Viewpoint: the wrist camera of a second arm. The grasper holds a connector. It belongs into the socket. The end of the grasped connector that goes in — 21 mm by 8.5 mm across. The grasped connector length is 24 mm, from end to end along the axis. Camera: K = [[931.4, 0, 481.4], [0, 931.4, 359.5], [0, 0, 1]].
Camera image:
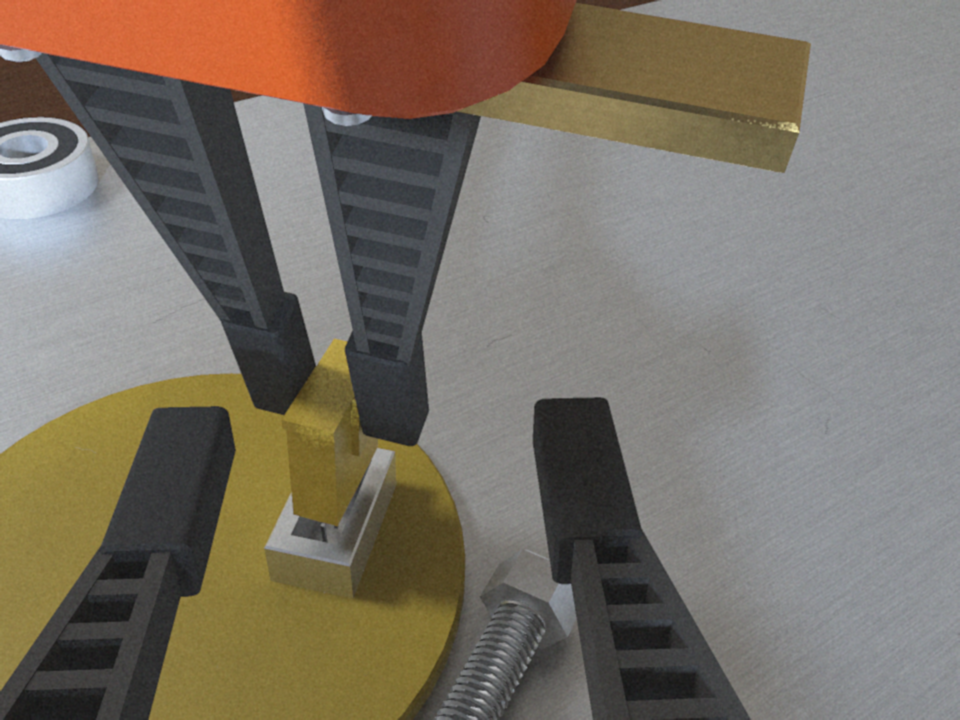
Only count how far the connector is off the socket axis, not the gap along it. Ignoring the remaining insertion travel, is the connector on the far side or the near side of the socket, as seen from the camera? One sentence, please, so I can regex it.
It is on the near side.
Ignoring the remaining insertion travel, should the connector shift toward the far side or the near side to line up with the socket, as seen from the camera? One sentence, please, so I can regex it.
It should shift toward the far side.
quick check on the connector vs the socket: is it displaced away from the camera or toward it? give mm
toward the camera, 2.5 mm
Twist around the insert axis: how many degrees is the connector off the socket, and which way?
3°, clockwise
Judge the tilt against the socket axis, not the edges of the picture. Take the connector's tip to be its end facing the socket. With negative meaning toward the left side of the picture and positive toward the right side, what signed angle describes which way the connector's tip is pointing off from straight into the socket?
-3°
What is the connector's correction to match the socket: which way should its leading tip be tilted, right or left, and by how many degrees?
Right, 3 degrees
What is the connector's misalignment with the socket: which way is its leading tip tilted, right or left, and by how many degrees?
Left, 3 degrees
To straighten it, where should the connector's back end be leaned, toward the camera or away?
It should be leaned toward the camera.
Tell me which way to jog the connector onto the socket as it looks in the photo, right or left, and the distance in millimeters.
Left, 1.2 millimeters
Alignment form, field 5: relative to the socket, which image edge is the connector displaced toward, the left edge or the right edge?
Right edge
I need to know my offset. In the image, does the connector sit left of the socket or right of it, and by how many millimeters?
Right of it, 1.2 mm
